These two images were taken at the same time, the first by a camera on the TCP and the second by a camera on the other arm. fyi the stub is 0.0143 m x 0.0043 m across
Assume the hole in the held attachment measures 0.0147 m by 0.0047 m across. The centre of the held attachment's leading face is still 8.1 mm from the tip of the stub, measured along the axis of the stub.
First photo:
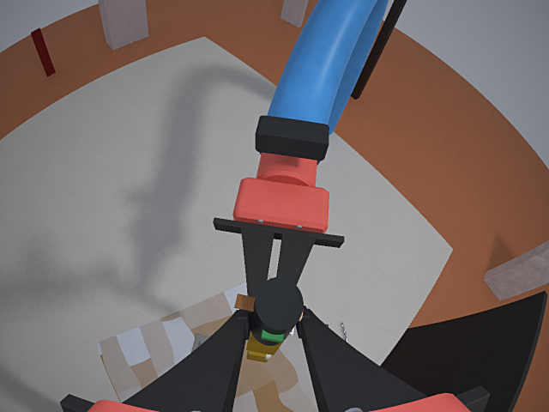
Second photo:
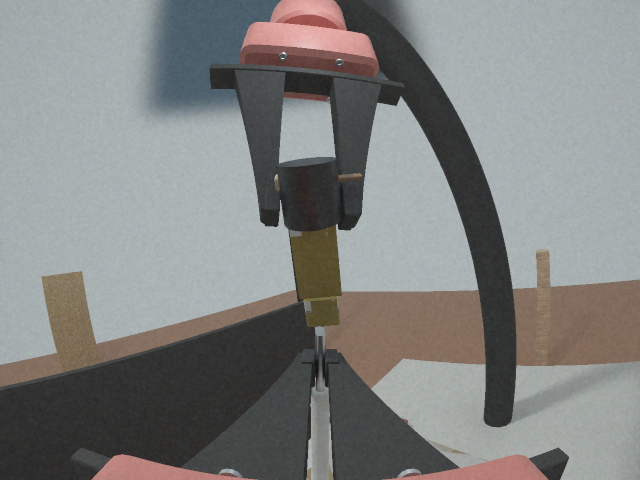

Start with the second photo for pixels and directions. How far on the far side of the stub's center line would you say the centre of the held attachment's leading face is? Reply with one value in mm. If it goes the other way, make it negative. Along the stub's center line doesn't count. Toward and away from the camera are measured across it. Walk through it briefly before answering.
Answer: Leading end at x=323, y=311, stub at x=320, y=331
Gap along the axis ≈ 8.1 mm
Pushed straight on, it lands at x=323, y=327
Its miss has a component of 3.8 px further from the camera
Scale that way ≈ 0.63 px/mm
Offset = 3.8 / 0.63 = 6.0 mm
Final answer: 6.0
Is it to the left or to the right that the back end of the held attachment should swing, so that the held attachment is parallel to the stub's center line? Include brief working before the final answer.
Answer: Leading end at x=323, y=311
50 mm back along its center line: x=312, y=211
If it were straight, that would be at x=323, y=207
The difference has a component of 11.3 px to the left
At about 2.23 px/mm, that's 11.3 / 2.23 = 5.1 mm
Its back end leans asin(5.1 / 50) = 6° that way, so its leading end points to the right
Final answer: Right
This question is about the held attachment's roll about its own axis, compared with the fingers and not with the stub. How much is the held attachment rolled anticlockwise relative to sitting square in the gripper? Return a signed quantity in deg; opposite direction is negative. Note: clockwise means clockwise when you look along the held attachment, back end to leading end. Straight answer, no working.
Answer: -8
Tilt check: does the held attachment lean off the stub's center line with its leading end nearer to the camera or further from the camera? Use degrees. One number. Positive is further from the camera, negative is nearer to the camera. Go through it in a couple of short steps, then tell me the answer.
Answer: If it were straight, the held attachment would be seen about 75° from end-on
It's seen about 57° from end-on
Its back end leans 75 - 57 = 18° nearer to the camera, so its leading end points further from the camera
Final answer: 18
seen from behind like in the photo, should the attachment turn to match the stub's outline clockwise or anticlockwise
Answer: anticlockwise
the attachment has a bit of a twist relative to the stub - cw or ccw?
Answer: cw
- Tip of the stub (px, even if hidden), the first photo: x=262, y=338
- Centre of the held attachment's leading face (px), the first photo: x=259, y=345
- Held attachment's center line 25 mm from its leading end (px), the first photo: x=264, y=333
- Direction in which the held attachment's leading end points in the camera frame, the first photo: [-0.19, 0.73, 0.66]
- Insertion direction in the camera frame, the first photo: [-0.05, 0.50, 0.86]
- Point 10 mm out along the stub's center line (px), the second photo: x=320, y=310
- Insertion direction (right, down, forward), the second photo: [0.00, 1.00, 0.03]
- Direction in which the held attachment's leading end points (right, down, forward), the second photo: [0.10, 0.93, 0.34]
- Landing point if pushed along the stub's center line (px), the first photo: x=259, y=345
